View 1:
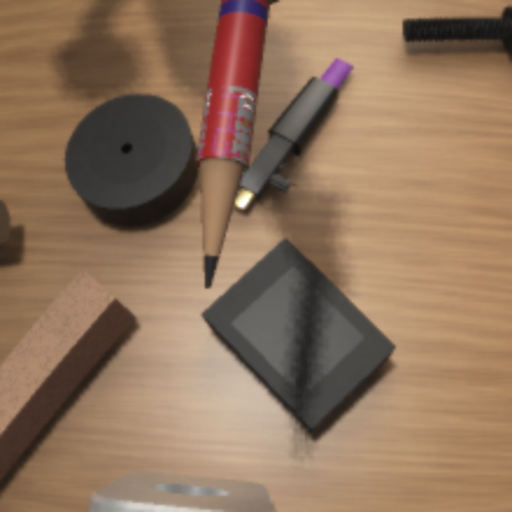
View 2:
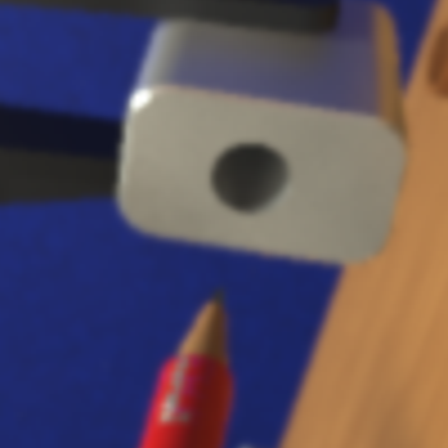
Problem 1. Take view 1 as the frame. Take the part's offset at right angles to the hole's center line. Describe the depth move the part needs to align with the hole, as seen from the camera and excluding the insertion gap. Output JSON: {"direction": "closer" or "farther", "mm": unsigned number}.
{"direction": "farther", "mm": 2}
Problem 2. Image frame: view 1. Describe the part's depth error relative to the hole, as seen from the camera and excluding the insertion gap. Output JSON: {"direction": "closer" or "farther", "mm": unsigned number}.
{"direction": "closer", "mm": 2}
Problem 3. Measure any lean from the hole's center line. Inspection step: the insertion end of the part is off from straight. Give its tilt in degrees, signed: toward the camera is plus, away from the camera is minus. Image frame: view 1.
-3.5°
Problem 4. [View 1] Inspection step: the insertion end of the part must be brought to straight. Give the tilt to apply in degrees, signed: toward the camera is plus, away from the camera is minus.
3.5°
